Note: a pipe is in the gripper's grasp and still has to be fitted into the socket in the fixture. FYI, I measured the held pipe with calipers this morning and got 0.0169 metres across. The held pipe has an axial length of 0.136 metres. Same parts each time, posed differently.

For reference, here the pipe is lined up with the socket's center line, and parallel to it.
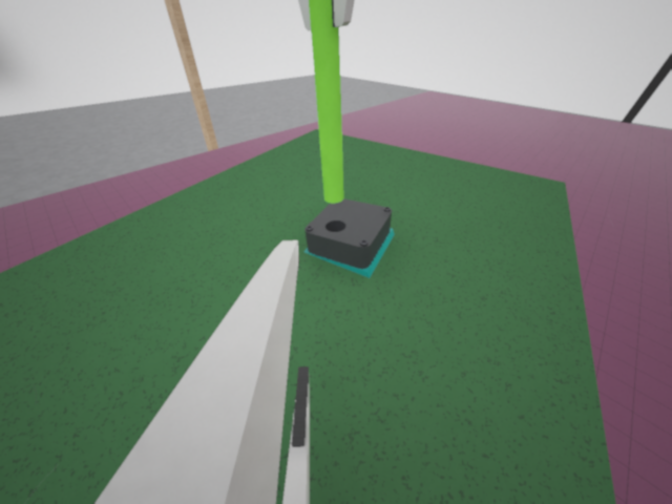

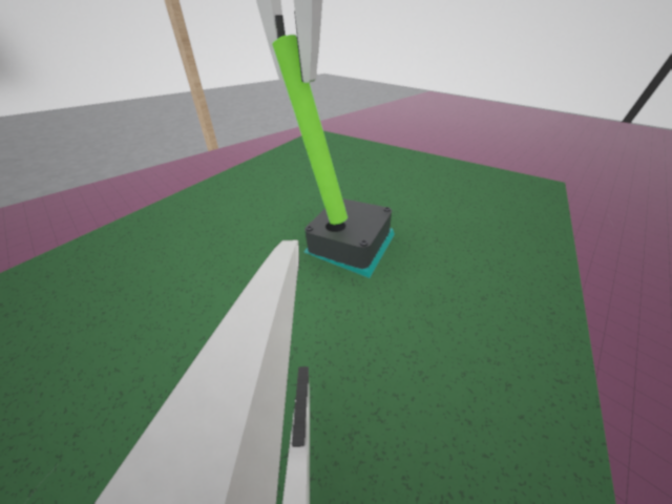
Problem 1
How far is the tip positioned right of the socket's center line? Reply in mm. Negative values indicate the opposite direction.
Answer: 3
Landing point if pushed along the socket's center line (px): [338, 225]
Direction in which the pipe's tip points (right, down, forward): [0.29, 0.81, 0.51]

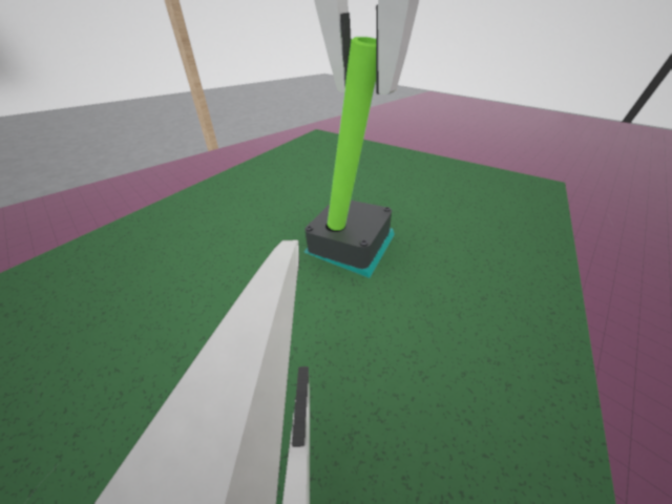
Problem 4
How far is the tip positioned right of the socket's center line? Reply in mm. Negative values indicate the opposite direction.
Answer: 1
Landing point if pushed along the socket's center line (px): [336, 225]
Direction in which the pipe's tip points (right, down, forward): [-0.08, 0.62, 0.78]

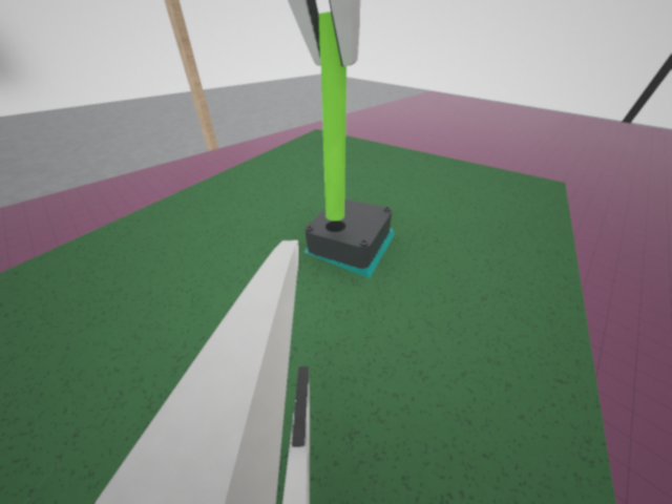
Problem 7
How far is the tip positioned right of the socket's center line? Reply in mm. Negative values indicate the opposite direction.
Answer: 0
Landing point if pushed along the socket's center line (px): [335, 226]
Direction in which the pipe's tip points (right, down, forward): [0.03, 0.79, 0.62]

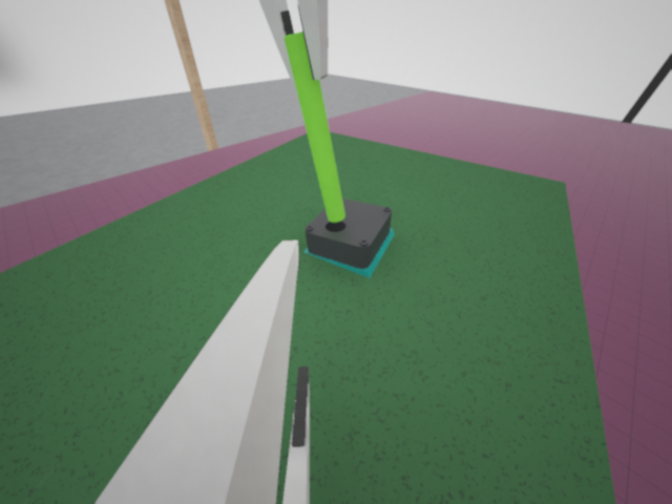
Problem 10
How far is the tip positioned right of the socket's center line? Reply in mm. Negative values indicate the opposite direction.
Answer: 1
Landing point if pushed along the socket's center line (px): [336, 221]
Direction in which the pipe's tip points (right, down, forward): [0.21, 0.74, 0.64]

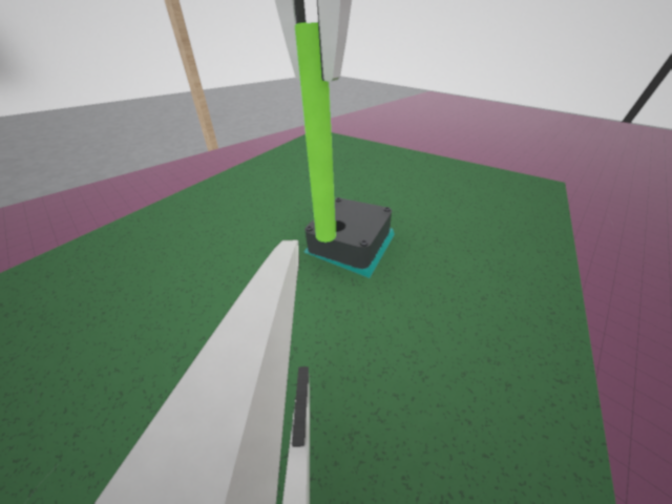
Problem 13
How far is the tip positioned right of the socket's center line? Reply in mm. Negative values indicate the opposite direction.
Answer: -9
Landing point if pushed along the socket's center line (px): [326, 241]
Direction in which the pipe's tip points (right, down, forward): [0.06, 0.78, 0.63]

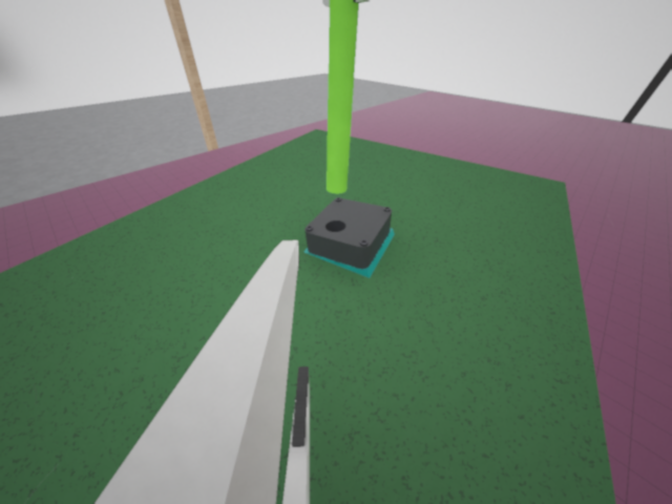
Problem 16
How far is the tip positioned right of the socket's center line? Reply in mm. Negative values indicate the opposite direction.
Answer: 3
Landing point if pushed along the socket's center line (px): [338, 227]
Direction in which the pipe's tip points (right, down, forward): [-0.01, 0.79, 0.62]

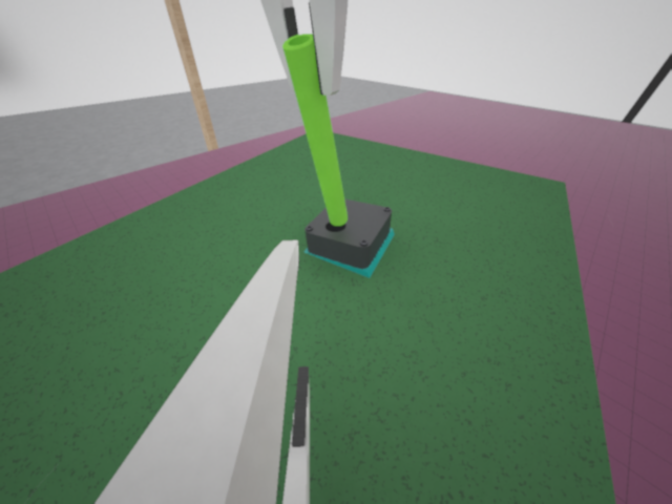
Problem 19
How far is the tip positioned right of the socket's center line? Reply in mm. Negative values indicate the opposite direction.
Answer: 3
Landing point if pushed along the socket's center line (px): [338, 225]
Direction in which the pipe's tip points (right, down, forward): [0.19, 0.54, 0.82]
